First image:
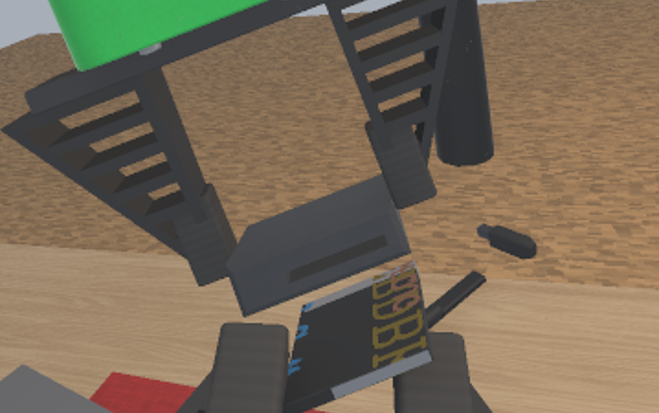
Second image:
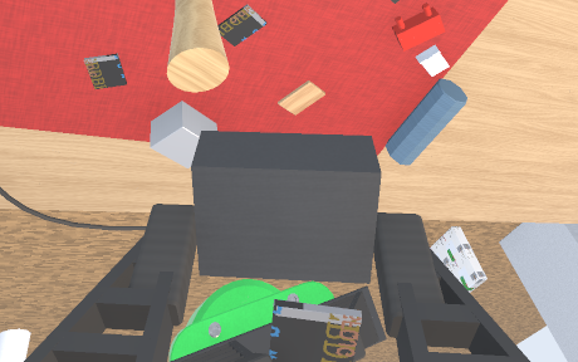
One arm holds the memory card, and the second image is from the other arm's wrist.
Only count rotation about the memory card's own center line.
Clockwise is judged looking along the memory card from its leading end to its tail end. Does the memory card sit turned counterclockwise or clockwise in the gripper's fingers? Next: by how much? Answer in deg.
25° clockwise
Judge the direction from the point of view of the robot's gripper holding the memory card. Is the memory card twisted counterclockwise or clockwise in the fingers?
Counterclockwise
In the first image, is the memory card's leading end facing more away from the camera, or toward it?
Away
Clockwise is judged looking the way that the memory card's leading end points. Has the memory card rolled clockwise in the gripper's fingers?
No
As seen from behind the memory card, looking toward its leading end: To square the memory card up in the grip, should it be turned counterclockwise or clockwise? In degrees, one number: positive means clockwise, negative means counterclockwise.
25
